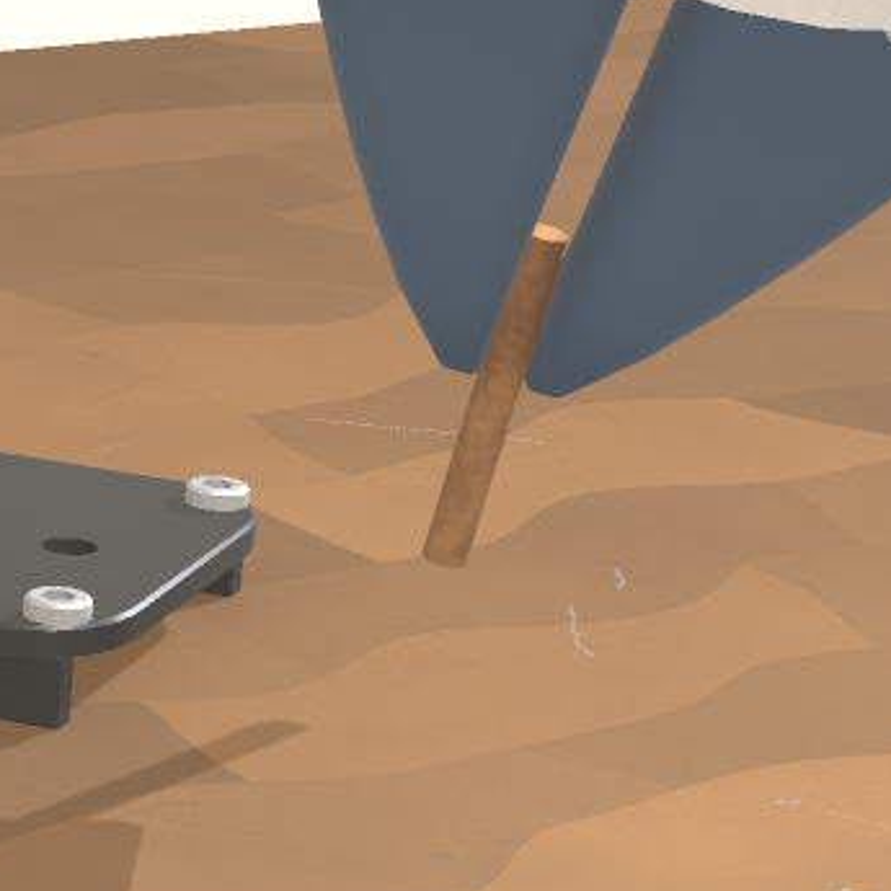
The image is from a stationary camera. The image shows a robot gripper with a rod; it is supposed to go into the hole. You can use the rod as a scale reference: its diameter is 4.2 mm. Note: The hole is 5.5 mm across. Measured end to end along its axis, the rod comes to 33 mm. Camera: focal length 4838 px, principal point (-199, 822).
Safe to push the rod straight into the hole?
No. Swing the rod's rear end 11 degrees left and 6 degrees away from the camera, pivoting on its tip. Move the rod 0.035 m left and 0.003 m away from the camera. Then slide it straight in.
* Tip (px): (444, 557)
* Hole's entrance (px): (69, 546)
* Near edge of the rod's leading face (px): (443, 566)
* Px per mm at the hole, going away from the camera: 3.1
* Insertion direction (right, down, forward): [-0.05, 0.94, 0.34]
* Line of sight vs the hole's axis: 74 degrees
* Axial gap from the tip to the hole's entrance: 0.003 m
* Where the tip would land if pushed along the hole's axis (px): (441, 584)
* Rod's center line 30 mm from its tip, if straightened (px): (474, 239)
